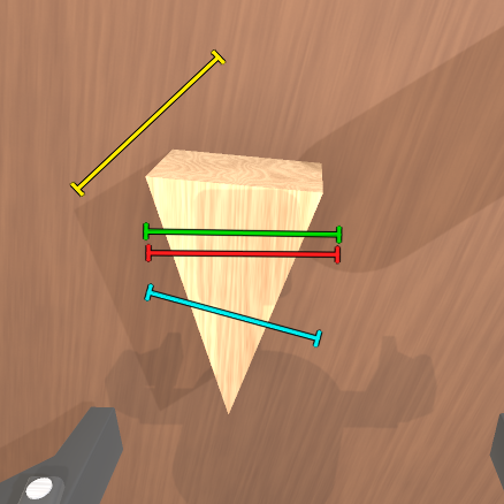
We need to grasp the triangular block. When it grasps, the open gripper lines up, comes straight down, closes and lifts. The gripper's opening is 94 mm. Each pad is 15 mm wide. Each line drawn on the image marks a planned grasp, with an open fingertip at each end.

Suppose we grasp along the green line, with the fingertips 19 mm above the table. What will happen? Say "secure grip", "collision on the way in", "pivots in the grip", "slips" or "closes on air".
secure grip
